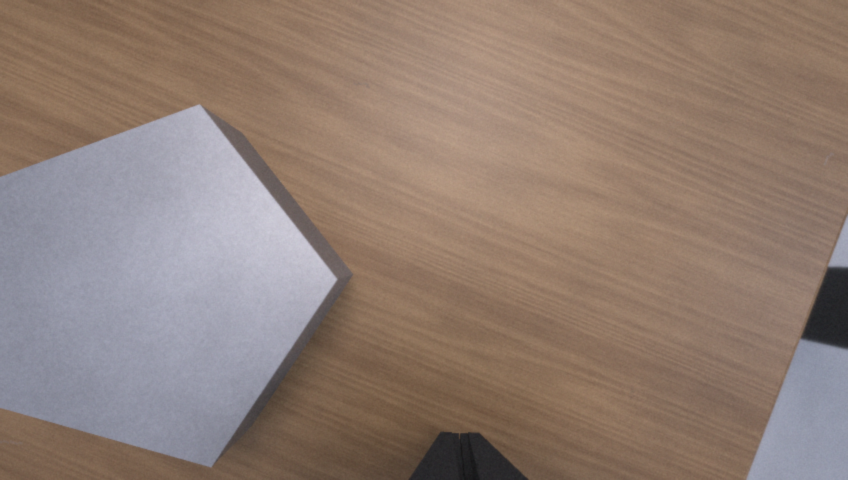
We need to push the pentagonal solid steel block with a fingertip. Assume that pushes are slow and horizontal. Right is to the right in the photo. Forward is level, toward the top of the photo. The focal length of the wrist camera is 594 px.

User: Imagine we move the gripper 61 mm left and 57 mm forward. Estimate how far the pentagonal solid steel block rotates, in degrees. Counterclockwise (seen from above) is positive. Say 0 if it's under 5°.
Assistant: 36

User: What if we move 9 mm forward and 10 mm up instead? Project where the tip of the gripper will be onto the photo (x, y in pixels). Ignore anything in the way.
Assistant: (461, 415)

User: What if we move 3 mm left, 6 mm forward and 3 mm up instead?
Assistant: (448, 417)
